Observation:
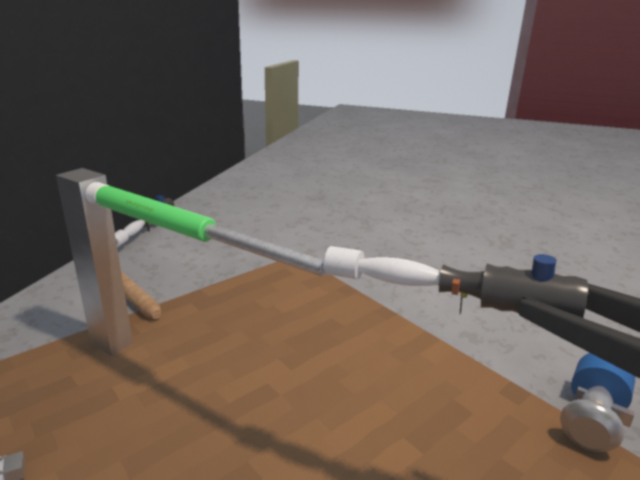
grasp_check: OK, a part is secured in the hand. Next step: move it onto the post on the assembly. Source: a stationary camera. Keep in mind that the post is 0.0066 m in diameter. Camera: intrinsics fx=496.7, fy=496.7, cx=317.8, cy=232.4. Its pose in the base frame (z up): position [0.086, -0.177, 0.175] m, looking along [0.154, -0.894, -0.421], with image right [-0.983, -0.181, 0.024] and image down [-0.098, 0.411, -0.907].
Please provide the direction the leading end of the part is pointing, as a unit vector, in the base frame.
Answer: [0.97, -0.23, -0.07]
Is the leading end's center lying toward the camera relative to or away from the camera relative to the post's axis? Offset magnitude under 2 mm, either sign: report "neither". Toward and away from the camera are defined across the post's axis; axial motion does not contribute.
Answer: neither
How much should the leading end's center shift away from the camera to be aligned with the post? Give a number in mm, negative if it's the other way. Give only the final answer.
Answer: 1
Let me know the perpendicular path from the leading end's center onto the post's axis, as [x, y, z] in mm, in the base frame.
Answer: [0.4, 1.0, -4.0]
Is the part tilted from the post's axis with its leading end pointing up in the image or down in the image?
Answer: Down
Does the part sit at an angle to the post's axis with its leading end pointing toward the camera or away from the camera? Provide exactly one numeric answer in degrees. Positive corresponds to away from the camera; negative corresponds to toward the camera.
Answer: -5.7
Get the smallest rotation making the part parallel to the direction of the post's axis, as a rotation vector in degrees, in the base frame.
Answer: [-1, -4, -9]
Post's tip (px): [324, 269]
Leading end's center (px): [328, 260]
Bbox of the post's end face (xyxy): [321, 262, 328, 275]
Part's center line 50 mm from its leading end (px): [455, 280]
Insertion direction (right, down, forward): [-0.84, -0.25, 0.48]
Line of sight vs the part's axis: 69.2 degrees
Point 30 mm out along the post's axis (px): [392, 291]
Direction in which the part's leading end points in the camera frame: [-0.92, -0.13, 0.38]
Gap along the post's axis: 1 mm
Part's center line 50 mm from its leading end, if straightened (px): [448, 298]
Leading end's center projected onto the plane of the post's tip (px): [326, 259]
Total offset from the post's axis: 4 mm
